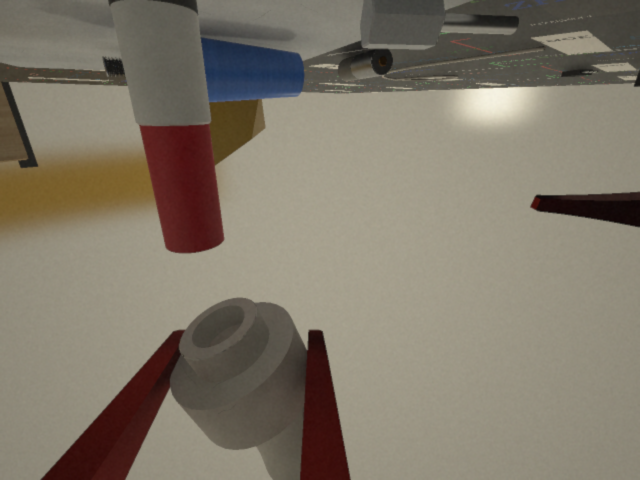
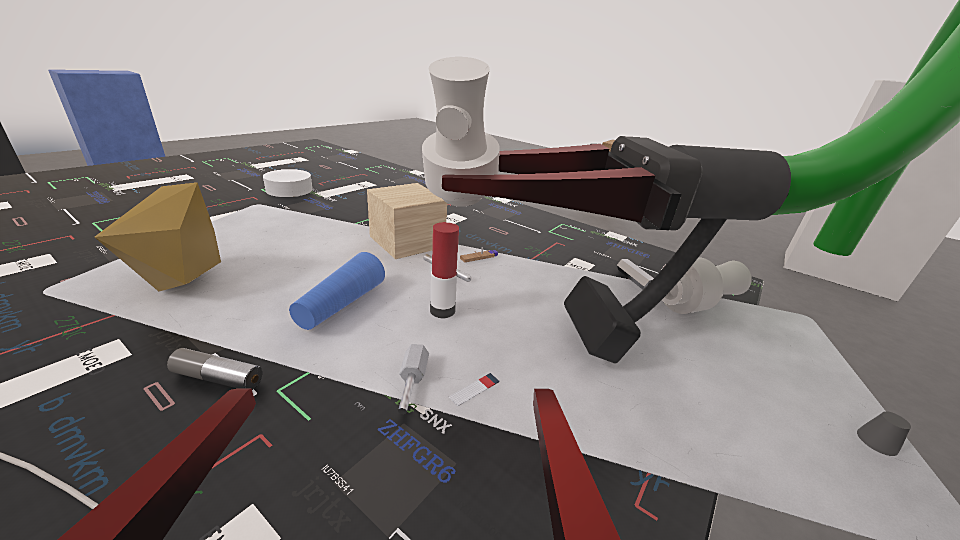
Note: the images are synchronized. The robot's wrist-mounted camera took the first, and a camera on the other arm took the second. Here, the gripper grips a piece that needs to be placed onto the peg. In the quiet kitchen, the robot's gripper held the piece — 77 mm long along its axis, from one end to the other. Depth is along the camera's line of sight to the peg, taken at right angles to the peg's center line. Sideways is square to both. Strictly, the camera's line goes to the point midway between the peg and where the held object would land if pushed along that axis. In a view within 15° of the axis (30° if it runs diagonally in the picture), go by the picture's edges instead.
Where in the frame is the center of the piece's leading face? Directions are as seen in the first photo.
[218, 325]
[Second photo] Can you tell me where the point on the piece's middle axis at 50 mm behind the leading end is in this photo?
[460, 119]
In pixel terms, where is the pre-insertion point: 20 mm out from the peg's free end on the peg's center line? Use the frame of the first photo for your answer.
[204, 293]
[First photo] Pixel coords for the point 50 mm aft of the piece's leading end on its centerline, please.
[274, 411]
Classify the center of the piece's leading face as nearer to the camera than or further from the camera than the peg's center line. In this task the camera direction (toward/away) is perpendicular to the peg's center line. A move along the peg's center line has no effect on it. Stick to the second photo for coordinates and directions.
Nearer
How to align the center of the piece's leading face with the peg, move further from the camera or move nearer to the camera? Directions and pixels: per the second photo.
Further
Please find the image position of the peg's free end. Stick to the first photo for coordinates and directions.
[195, 241]
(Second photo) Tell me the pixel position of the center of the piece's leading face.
[461, 193]
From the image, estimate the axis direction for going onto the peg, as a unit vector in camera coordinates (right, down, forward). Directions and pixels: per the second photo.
[-0.08, 0.86, 0.50]
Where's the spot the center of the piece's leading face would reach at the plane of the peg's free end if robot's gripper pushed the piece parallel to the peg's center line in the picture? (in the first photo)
[207, 253]
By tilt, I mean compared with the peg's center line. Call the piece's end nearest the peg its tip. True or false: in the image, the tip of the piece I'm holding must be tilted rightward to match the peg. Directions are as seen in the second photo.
False
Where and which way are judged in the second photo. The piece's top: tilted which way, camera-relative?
Toward the camera.
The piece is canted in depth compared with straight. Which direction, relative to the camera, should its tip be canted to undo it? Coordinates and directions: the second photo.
Toward the camera
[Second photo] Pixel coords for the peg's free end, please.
[446, 227]
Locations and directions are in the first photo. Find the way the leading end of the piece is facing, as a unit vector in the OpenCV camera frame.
[-0.31, -0.83, -0.46]
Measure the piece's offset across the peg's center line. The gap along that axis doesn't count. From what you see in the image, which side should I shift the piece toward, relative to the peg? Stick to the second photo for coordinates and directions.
The left
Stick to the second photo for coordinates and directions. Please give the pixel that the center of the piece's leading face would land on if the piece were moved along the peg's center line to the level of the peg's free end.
[459, 231]
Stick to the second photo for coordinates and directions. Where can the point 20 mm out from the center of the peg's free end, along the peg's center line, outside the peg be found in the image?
[447, 199]
